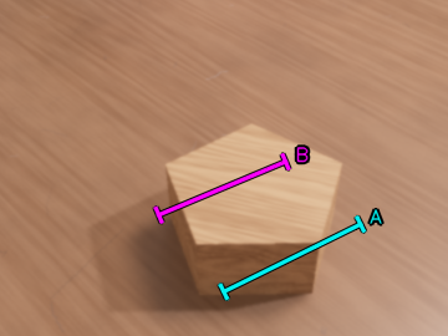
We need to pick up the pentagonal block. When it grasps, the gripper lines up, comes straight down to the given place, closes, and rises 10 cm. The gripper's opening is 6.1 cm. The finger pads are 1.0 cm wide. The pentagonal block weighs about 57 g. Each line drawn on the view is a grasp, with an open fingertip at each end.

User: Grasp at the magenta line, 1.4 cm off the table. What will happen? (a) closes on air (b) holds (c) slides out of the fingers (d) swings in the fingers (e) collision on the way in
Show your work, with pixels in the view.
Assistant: Open fingertips: (158, 214) and (285, 161)
Way in: clear.
The fingers overlap it by 1.6 cm from their tips.
Width at the pads: 5.3 cm
Once gripped, the pads press on it about 20° from head-on.
Weight: about 57 g
Center of mass: (254, 210), 1.8 cm horizontally from the middle of where it's gripped
The pads can hold that.
Answer: b
